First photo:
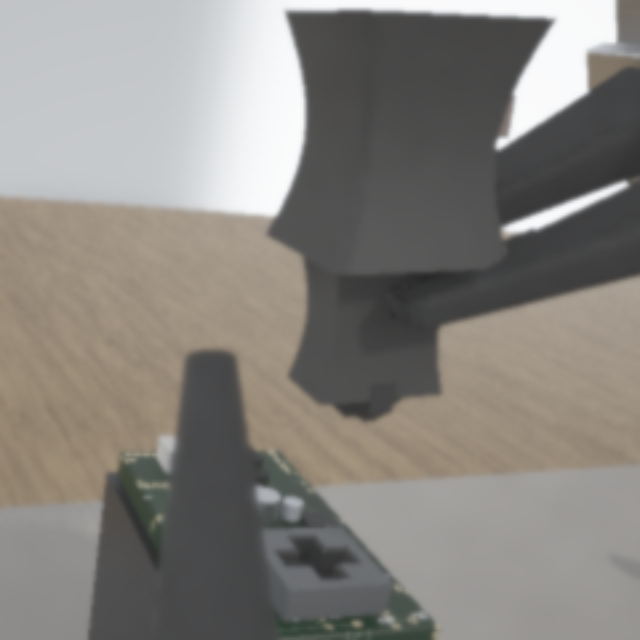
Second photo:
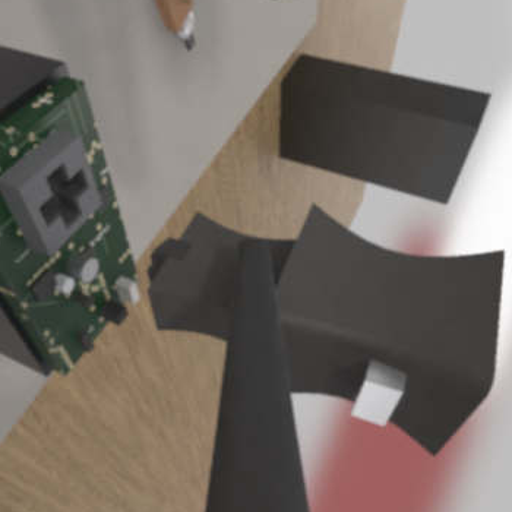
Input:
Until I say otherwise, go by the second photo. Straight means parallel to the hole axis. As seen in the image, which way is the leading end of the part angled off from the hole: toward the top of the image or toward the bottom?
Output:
bottom

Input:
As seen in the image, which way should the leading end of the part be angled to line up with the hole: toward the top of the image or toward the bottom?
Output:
top

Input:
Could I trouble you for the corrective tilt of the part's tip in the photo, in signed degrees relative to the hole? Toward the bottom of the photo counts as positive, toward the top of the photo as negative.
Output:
-4°

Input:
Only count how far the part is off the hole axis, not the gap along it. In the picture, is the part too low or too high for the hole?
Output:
It's too low in the picture.

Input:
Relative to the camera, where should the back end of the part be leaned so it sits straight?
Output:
Toward the camera

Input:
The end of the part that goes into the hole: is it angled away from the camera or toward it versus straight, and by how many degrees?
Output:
Toward the camera, 4°

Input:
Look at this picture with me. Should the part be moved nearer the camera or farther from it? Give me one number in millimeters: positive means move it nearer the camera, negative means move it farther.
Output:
+1.0 mm

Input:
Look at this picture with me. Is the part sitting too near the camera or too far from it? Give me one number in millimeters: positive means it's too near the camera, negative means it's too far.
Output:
-1.0 mm

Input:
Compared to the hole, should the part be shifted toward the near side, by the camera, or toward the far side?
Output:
Toward the near side, 1.0 mm.
